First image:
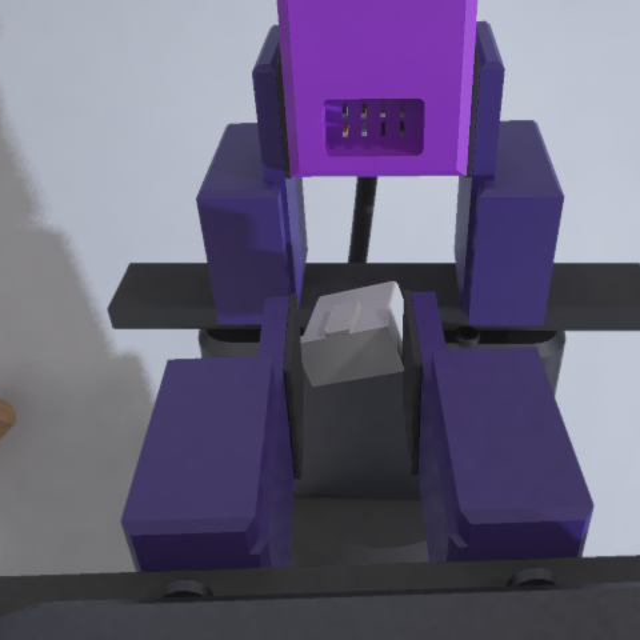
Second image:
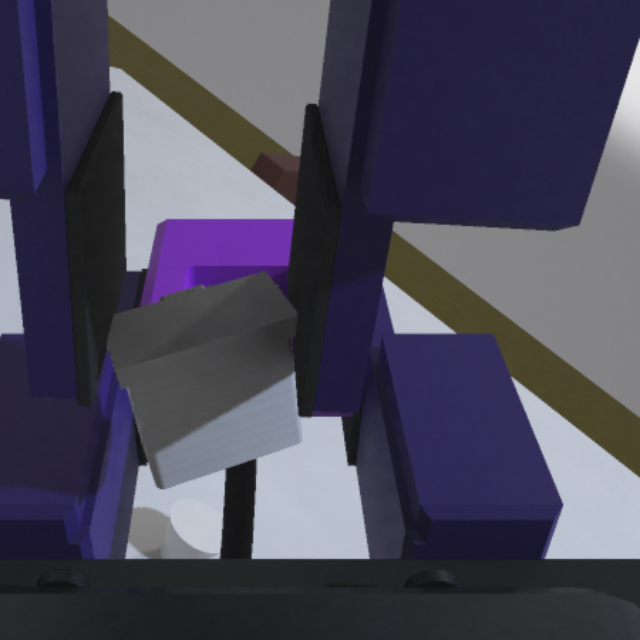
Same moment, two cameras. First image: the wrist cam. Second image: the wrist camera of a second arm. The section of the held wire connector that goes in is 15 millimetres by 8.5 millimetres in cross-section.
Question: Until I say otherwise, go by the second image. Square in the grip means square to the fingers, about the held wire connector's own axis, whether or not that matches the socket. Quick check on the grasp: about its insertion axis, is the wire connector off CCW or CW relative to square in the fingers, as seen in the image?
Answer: CCW

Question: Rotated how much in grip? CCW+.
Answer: +18.4°

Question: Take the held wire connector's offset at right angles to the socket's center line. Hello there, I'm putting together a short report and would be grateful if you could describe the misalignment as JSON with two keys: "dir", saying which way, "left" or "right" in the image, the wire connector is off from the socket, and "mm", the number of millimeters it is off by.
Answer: {"dir": "left", "mm": 2.6}

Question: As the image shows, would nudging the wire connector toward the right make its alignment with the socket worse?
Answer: No

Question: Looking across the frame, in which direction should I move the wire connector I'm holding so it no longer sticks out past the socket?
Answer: To the right.

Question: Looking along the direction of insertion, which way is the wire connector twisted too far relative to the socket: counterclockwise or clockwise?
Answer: counterclockwise

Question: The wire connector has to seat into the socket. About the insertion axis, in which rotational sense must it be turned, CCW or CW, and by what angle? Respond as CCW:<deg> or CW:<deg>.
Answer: CW:18.5

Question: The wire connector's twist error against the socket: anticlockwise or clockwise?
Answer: The twist error is anticlockwise.

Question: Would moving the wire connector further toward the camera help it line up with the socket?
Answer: No

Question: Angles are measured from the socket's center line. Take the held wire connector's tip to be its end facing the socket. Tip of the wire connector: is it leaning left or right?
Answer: Right.

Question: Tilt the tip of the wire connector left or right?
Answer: Left

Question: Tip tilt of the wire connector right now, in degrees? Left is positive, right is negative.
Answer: -7.9°
